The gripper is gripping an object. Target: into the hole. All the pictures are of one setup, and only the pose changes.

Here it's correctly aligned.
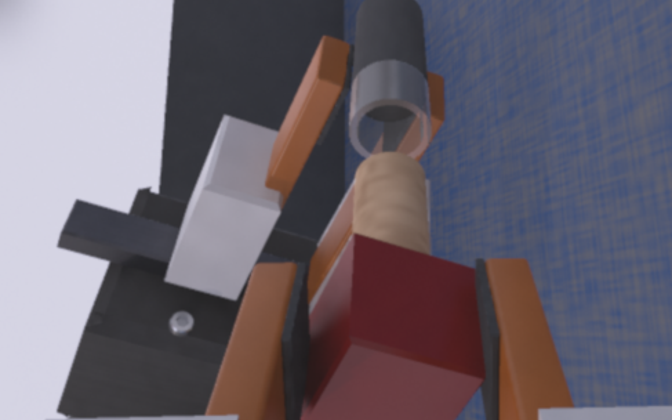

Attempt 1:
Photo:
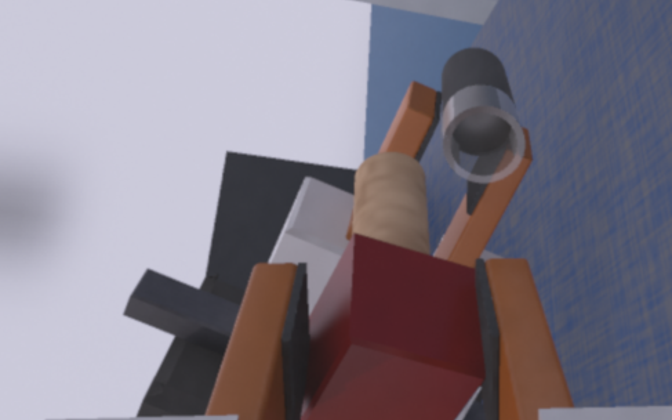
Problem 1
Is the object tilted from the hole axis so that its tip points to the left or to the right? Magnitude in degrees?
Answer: 3° left
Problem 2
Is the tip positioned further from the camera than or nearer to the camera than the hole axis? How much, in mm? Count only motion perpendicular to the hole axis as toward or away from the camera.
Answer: 0.7 mm further
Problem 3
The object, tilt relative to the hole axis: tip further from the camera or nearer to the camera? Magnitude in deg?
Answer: 17° nearer
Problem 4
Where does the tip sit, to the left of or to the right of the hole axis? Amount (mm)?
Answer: 14.3 mm left
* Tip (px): (390, 179)
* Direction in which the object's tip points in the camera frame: [-0.01, -0.50, 0.87]

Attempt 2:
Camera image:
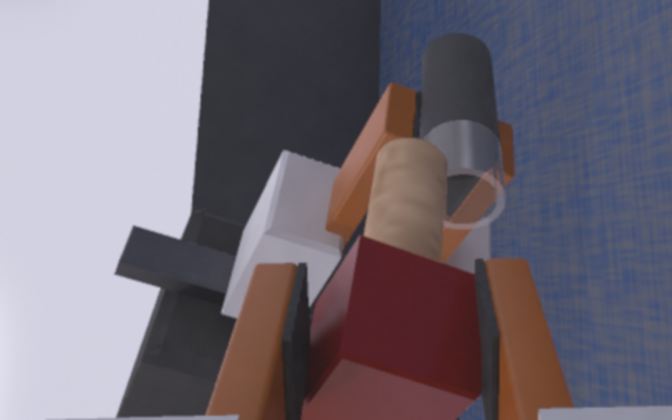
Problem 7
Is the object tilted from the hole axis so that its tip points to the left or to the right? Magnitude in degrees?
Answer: 4° right
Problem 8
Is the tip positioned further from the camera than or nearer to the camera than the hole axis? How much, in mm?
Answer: 9.5 mm nearer
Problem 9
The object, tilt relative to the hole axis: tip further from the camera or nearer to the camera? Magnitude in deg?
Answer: 4° nearer
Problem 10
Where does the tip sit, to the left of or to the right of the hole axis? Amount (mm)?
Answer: 7.5 mm left
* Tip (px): (412, 163)
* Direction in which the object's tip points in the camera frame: [0.10, -0.61, 0.79]

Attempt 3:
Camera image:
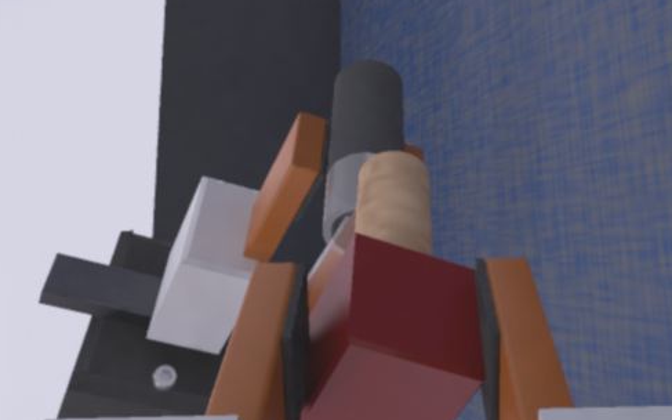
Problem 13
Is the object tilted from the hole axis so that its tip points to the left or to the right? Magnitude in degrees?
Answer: 1° right
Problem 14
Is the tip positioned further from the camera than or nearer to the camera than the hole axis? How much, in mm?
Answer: 12.9 mm nearer
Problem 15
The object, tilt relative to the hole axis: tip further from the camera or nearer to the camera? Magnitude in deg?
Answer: 4° further
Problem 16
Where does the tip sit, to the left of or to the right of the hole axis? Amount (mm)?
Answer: 4.4 mm right
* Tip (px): (394, 178)
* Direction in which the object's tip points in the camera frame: [0.01, -0.51, 0.86]

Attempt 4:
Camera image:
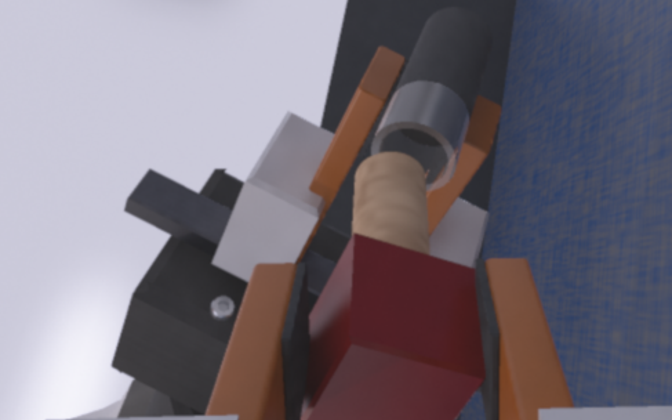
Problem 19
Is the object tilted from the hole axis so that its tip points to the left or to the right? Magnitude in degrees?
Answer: 15° left
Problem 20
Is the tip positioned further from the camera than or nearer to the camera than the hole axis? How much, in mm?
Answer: 1.8 mm further
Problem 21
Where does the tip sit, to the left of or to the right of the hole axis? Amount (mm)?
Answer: 2.0 mm left
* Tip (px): (390, 179)
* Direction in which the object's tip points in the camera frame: [-0.01, -0.50, 0.87]

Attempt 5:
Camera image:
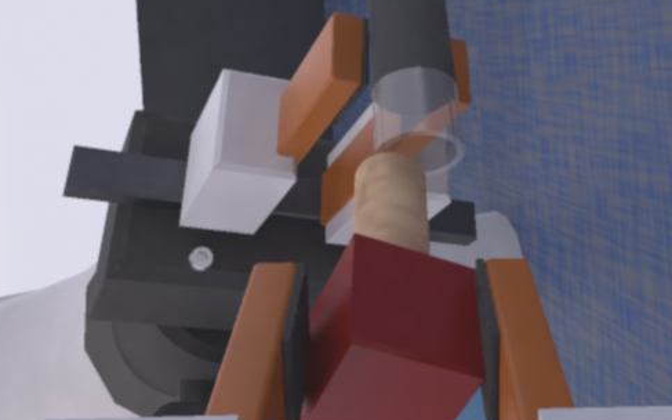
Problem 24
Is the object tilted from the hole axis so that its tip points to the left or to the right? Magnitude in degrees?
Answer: 2° right
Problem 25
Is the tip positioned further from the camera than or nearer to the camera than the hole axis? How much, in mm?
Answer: 3.0 mm further
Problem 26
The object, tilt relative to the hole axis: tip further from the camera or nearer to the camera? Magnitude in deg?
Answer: 20° further
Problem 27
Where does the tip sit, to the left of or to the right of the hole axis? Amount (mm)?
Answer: 4.6 mm left
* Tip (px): (390, 179)
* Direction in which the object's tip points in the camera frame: [-0.01, -0.50, 0.87]

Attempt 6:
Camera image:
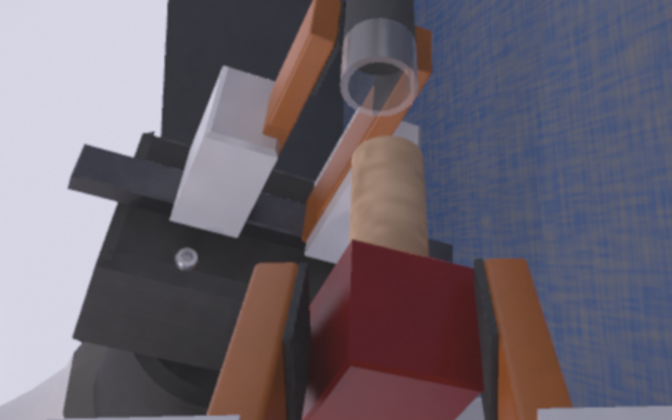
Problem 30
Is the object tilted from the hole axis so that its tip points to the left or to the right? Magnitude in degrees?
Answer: 0°
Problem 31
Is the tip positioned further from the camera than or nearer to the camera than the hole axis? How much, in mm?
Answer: 3.9 mm nearer
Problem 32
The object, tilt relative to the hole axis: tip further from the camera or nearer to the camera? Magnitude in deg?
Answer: 4° nearer
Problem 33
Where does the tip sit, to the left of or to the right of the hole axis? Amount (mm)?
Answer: 1.4 mm right
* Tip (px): (387, 160)
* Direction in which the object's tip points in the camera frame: [-0.02, -0.62, 0.78]

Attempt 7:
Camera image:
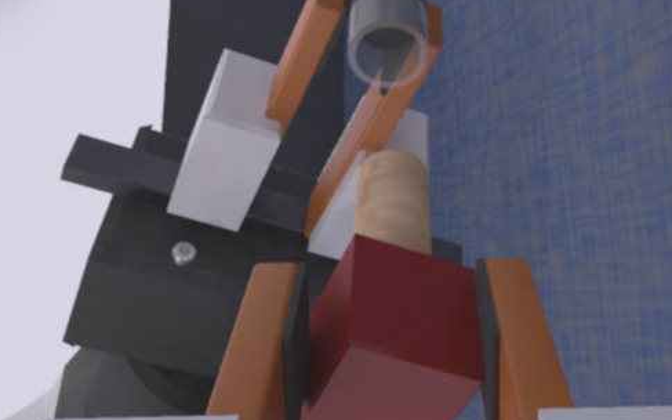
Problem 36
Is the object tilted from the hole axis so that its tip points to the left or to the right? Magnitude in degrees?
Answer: 1° right
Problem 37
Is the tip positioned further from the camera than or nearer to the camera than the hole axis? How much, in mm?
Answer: 8.6 mm further
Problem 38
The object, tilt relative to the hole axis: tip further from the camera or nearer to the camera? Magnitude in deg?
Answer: 1° further
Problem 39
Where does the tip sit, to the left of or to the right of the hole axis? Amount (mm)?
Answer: 0.6 mm right
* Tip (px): (393, 176)
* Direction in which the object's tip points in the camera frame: [0.00, -0.51, 0.86]
